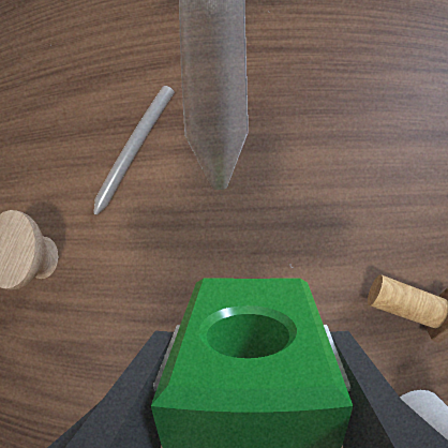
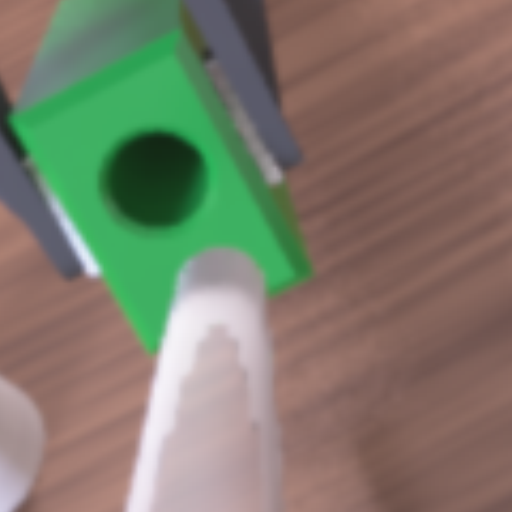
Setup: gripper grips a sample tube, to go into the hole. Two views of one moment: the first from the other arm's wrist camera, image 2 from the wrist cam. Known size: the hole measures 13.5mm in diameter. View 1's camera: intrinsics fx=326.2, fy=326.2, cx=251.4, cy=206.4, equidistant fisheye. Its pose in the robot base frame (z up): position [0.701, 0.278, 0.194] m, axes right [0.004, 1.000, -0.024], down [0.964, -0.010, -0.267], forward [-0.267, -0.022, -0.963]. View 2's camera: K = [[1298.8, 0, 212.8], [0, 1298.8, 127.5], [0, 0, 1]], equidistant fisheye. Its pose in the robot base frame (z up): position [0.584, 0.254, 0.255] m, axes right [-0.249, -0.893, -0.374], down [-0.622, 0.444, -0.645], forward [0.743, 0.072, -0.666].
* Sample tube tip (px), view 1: (219, 187)
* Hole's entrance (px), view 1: (247, 328)
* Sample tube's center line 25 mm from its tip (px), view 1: (212, 29)
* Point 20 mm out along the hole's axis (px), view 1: (247, 206)
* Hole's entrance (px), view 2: (158, 183)
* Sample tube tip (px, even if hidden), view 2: (222, 274)
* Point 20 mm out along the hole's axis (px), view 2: (158, 236)
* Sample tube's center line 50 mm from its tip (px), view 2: (213, 410)
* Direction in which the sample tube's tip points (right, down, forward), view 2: [0.02, -0.10, 0.99]
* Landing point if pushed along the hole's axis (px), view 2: (214, 212)
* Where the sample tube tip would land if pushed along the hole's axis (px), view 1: (222, 307)

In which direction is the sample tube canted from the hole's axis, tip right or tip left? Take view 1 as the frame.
Right

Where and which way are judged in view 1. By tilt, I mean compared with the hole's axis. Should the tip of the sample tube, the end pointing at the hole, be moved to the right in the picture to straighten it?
No

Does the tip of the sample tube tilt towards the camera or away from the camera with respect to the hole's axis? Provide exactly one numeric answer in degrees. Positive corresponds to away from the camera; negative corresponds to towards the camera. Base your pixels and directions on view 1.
9.9

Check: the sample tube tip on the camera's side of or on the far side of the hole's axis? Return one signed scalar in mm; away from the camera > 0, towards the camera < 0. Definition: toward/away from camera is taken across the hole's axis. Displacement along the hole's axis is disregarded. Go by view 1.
7.3

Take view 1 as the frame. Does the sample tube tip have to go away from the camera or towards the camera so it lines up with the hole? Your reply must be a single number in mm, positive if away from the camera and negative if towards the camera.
-7.3

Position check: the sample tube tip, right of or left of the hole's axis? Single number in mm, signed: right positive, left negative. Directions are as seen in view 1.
-4.2

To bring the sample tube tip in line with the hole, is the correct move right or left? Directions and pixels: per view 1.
Right
